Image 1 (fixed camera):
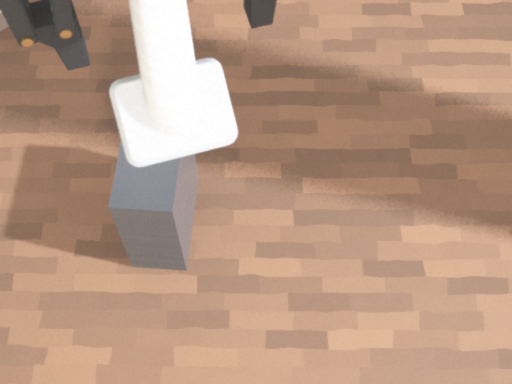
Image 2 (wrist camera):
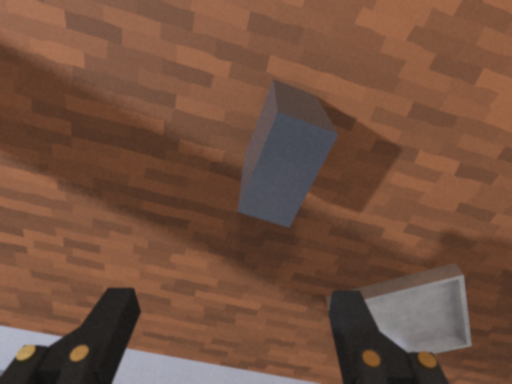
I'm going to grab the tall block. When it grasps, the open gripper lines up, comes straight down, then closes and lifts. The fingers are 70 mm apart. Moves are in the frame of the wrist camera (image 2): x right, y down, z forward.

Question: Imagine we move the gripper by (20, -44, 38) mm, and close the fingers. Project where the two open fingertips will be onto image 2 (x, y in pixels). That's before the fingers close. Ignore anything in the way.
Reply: (208, 183) and (352, 184)

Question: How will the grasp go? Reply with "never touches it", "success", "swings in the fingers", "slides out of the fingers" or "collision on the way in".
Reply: never touches it

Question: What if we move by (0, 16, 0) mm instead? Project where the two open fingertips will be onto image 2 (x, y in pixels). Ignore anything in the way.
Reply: (137, 343) and (330, 347)

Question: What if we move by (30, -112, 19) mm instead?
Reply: (225, 22) and (391, 22)

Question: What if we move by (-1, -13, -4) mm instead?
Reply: (130, 267) and (330, 270)

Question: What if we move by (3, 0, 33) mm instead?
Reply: (170, 276) and (319, 278)

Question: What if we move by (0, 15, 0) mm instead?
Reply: (137, 342) and (330, 346)

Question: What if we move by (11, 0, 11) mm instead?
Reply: (175, 291) and (351, 293)

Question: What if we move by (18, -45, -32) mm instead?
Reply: (160, 172) and (431, 174)

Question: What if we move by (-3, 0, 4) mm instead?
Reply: (132, 297) and (319, 299)
